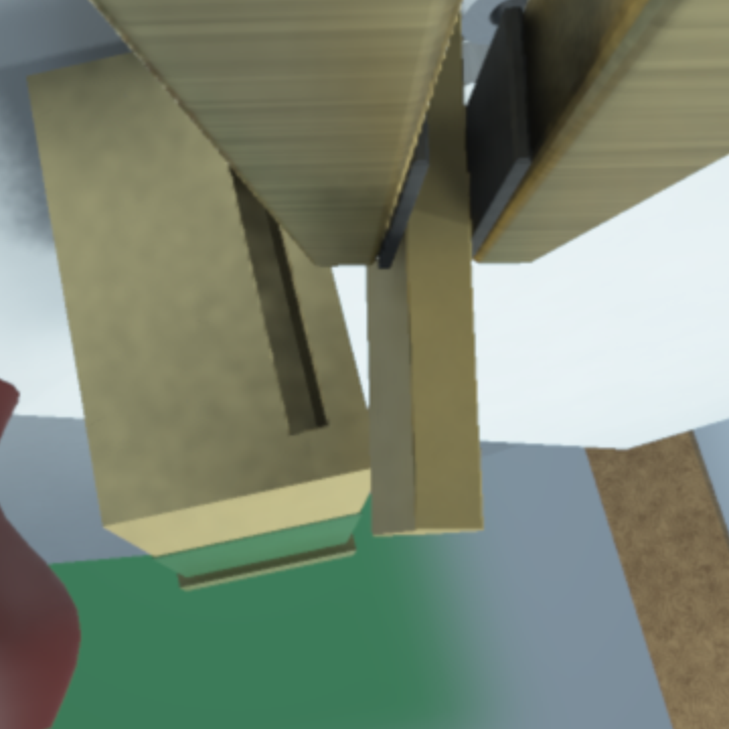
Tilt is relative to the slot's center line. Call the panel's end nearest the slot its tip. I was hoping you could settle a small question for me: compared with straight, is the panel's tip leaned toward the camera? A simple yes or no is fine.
No

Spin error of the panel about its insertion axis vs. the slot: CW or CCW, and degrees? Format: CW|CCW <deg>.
CW 12

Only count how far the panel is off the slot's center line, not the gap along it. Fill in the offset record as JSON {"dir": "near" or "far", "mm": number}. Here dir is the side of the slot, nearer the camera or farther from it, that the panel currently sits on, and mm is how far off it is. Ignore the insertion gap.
{"dir": "near", "mm": 16.2}

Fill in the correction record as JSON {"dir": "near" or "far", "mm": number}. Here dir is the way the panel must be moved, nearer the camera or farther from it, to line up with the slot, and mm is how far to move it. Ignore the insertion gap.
{"dir": "far", "mm": 16.2}

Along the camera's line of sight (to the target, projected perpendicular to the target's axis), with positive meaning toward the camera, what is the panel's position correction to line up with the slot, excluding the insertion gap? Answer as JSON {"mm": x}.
{"mm": -16.2}

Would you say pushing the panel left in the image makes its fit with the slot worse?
No
